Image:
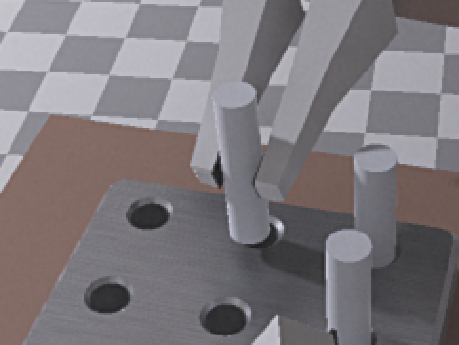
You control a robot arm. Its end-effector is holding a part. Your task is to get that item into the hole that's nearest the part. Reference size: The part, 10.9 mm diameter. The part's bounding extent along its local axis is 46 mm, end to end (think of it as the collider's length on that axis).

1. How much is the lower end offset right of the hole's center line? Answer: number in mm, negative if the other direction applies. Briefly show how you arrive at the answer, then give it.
Lower end at (250, 230), hole at (259, 230)
Gap along the axis ≈ 5.3 mm
Pushed straight in, it lands at (251, 244)
Its miss has a component of 8.9 px left
Scale that way ≈ 3.61 px/mm
Offset = 8.9 / 3.61 = 2.5 mm
So: -2.5
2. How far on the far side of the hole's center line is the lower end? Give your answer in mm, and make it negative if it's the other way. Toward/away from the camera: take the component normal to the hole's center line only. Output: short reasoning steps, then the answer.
Lower end at (250, 230), hole at (259, 230)
Gap along the axis ≈ 5.3 mm
Pushed straight in, it lands at (251, 244)
Its miss has a component of 12.9 px closer to the camera
Scale that way ≈ 2.53 px/mm
Offset = 12.9 / 2.53 = 5.1 mm
So: -5.1
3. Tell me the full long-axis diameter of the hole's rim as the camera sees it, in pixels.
40
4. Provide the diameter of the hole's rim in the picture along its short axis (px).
28
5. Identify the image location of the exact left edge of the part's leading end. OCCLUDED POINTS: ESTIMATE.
(230, 232)
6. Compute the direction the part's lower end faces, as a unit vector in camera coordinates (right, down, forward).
[0.11, 0.79, 0.60]
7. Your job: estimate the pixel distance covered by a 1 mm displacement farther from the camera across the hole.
2.5
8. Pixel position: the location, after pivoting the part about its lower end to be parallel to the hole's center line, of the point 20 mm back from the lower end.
(245, 175)
